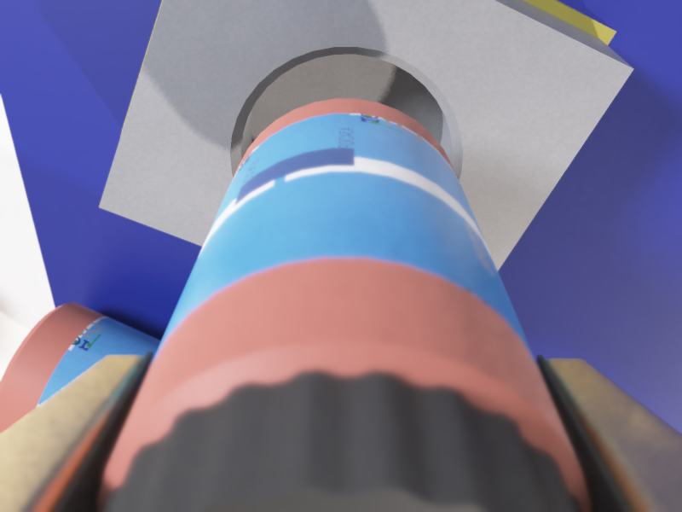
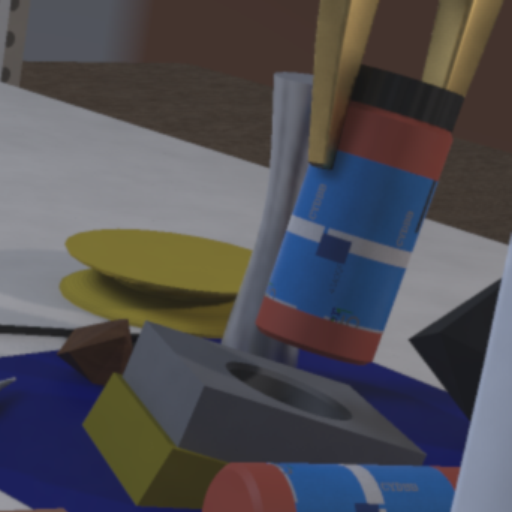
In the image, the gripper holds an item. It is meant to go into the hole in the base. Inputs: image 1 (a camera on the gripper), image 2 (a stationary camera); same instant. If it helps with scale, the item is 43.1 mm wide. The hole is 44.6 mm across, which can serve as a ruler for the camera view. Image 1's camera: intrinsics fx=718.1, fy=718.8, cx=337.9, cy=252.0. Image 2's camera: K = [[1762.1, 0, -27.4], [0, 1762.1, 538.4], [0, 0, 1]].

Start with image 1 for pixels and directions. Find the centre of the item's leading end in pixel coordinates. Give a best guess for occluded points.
(345, 209)
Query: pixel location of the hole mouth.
(346, 163)
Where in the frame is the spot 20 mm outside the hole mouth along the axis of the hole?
(346, 207)
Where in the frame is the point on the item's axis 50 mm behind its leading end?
(344, 355)
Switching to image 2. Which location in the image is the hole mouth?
(288, 390)
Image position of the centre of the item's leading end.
(311, 347)
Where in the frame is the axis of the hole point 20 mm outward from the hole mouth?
(311, 339)
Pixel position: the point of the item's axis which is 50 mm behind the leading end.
(360, 208)
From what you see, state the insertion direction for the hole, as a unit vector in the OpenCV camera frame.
[-0.34, 0.88, 0.33]
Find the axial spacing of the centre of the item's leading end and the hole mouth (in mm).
18 mm
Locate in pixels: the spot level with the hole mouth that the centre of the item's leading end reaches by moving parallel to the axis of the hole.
(291, 392)
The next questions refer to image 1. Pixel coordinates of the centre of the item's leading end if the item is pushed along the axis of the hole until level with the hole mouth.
(345, 170)
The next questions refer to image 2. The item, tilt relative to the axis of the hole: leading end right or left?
right
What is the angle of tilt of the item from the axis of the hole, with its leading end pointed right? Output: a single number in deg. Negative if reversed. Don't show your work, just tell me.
5
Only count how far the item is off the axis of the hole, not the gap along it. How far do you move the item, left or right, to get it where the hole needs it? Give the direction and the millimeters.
1 mm left
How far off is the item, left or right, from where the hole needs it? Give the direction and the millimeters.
1 mm right
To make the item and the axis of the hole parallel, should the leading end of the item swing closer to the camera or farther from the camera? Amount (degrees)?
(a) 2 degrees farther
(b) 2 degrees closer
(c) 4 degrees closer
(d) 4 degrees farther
d
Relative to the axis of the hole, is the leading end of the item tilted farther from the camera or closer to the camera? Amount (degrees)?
closer, 4 degrees
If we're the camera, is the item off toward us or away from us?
toward us
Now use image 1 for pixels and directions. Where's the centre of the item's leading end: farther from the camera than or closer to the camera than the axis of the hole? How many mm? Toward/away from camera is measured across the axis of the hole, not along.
farther, 2 mm
